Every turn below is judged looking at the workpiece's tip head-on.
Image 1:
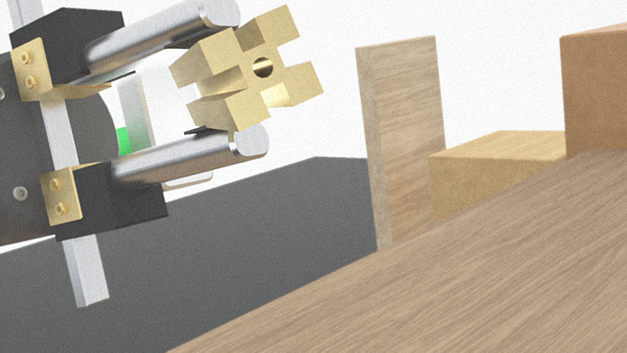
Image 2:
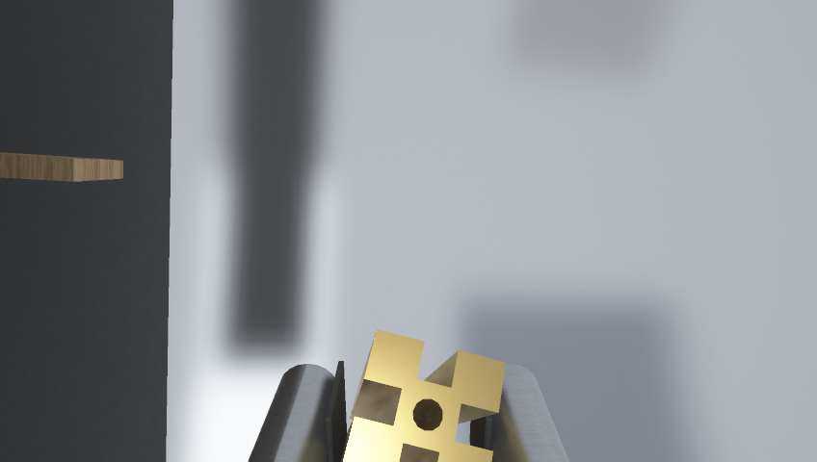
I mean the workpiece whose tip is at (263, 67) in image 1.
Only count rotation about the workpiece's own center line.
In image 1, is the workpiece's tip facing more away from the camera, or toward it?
Toward
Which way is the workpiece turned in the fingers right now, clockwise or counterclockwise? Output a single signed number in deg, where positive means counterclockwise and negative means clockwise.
+13
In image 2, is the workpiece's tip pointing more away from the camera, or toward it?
Away
